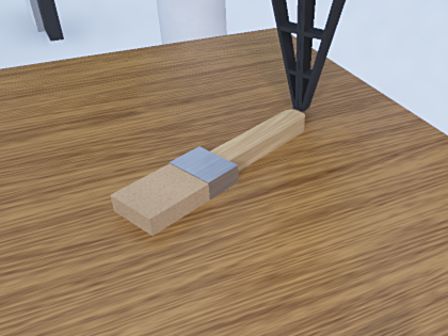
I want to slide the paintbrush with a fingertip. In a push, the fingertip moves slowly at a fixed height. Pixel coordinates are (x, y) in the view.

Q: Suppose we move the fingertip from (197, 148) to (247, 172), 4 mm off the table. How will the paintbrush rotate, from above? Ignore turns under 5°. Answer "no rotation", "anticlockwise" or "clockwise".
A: clockwise
